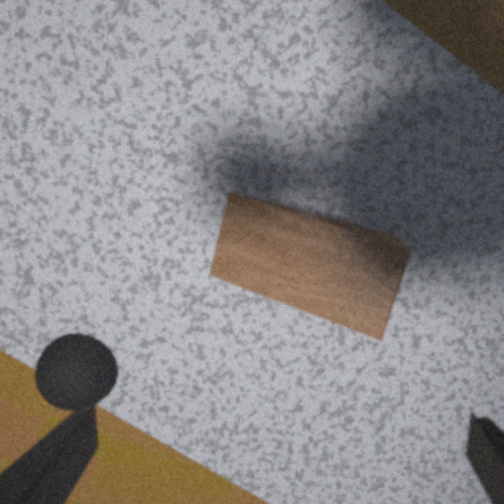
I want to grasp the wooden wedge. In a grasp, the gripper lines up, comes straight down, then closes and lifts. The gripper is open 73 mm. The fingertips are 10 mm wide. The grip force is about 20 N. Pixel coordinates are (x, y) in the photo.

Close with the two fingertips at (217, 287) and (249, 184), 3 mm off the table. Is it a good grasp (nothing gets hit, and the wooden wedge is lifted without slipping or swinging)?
Yes
